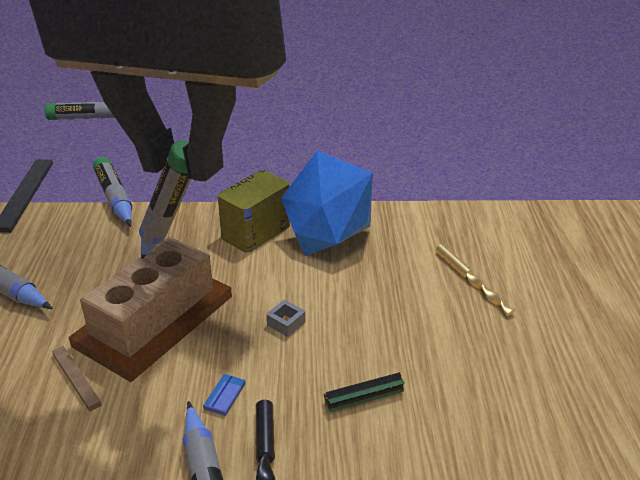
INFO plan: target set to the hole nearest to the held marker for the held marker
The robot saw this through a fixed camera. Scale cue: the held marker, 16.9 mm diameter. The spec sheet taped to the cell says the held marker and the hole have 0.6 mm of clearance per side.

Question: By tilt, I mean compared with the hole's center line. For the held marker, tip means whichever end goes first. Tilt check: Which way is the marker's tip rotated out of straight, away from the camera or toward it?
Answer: The tip is rotated 21° away from the camera.

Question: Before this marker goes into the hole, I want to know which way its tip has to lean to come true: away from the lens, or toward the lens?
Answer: Toward the lens

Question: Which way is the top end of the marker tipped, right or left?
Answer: It's tipped right.

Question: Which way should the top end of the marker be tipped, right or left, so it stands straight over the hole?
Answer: It should be tipped left.

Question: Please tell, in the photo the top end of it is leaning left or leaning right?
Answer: right
